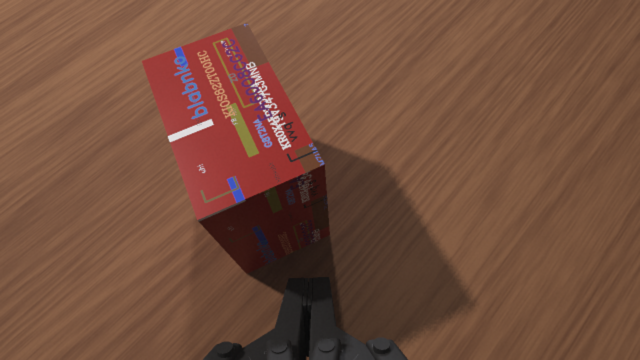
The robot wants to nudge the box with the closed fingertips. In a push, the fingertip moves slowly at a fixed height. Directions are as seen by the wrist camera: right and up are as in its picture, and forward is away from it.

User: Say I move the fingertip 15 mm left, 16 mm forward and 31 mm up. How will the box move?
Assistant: It slides along with almost no turn.
